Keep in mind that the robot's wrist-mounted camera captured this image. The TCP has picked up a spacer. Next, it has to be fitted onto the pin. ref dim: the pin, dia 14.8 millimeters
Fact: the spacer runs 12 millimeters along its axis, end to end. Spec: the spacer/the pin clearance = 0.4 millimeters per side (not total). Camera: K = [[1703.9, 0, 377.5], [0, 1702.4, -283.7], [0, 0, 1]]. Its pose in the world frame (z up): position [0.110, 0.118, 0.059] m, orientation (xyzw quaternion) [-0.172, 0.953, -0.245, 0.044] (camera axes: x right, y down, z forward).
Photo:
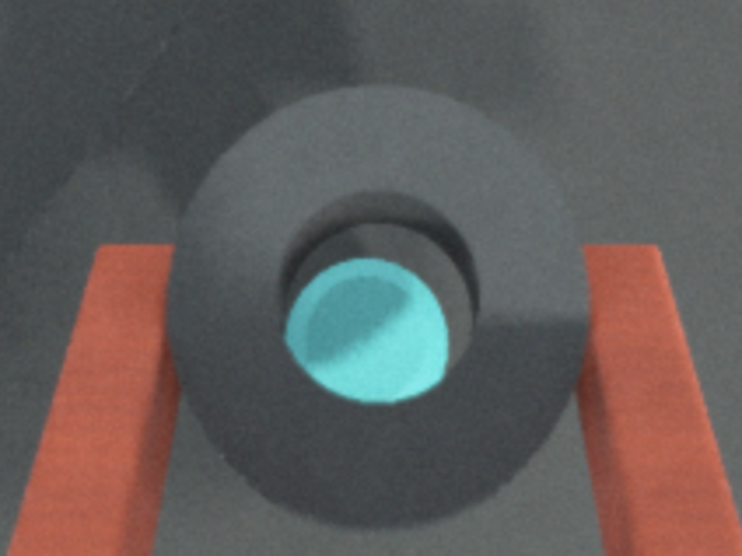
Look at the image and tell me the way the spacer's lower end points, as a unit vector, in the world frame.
[0.00, 0.00, -1.00]

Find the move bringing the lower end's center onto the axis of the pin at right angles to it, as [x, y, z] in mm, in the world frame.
[1.3, -0.4, 0.0]

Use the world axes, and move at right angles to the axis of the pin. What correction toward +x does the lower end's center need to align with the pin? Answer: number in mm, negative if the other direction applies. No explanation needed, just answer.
1.3

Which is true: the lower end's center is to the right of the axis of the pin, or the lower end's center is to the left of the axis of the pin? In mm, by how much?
right, 1.1 mm

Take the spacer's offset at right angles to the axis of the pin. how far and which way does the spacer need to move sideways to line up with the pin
1.1 mm left

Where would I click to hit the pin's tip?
(366, 338)

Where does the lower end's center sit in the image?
(377, 319)

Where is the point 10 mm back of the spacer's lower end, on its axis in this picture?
(377, 297)

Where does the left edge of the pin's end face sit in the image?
(305, 338)

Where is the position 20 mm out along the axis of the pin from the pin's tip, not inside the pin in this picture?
(364, 298)

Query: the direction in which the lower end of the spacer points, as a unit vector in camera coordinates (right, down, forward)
[0.00, 0.48, 0.88]

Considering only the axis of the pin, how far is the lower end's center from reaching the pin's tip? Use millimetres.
Unclear from nearly end-on: roughly 2 to 19 mm. A look from the side would help.

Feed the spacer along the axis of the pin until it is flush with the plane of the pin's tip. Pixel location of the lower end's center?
(377, 347)

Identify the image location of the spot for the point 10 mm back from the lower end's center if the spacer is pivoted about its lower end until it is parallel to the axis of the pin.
(377, 297)
